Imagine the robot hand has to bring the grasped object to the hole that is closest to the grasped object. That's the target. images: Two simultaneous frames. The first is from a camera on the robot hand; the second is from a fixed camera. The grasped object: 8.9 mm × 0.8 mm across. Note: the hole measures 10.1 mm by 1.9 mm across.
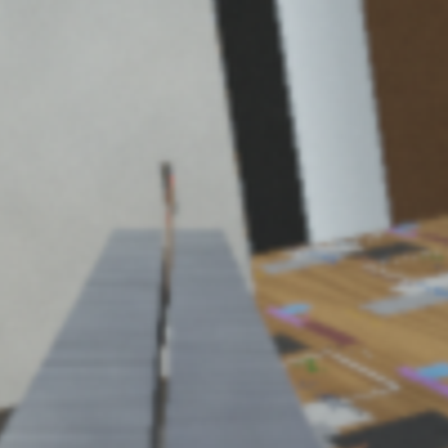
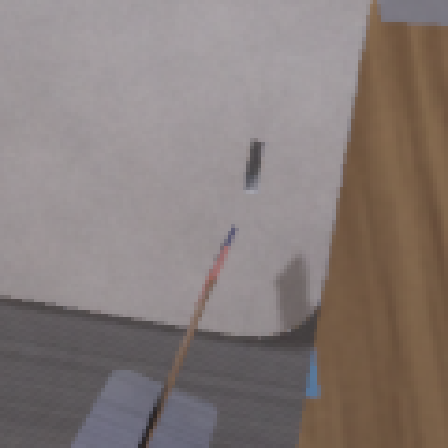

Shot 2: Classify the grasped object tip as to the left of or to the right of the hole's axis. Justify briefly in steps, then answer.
Tip at (226, 242), hole at (254, 167)
Gap along the axis ≈ 20.5 mm
Pushed straight in, it lands at (239, 155)
Its miss has a component of 16.2 px left
Scale that way ≈ 6.53 px/mm
Offset = 16.2 / 6.53 = 2.5 mm
Answer: left
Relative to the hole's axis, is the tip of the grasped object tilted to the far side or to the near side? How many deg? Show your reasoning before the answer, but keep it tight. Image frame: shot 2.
Tip at (226, 242)
30 mm back along its center line: (163, 400)
If it were straight, that would be at (204, 382)
The difference has a component of 29.4 px to the far side
At about 5.13 px/mm, that's 29.4 / 5.13 = 5.7 mm
Its back end leans asin(5.7 / 30) = 11° that way, so its tip points to the near side
Answer: 11° to the near side
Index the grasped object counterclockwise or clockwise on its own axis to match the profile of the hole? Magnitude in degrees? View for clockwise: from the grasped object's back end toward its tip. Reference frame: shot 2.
14° counterclockwise
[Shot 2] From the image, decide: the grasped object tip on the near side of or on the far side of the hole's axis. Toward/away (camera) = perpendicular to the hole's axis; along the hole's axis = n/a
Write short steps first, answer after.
Tip at (226, 242), hole at (254, 167)
Gap along the axis ≈ 20.5 mm
Pushed straight in, it lands at (239, 155)
Its miss has a component of 9.6 px to the near side
Scale that way ≈ 4.99 px/mm
Offset = 9.6 / 4.99 = 1.9 mm
Answer: near side
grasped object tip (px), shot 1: (170, 192)
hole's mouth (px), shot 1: (169, 190)
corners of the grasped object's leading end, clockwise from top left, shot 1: (170, 167), (175, 168), (170, 217), (165, 217)
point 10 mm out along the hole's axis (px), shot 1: (177, 195)
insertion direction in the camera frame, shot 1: [-0.15, -0.09, 0.98]
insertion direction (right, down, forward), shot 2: [0.21, -0.54, 0.82]
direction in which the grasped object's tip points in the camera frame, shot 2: [0.38, -0.65, 0.65]
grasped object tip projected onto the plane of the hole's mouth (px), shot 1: (154, 182)
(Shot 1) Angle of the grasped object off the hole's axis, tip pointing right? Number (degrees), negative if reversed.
9
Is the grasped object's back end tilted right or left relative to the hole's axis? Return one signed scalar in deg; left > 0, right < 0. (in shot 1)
9
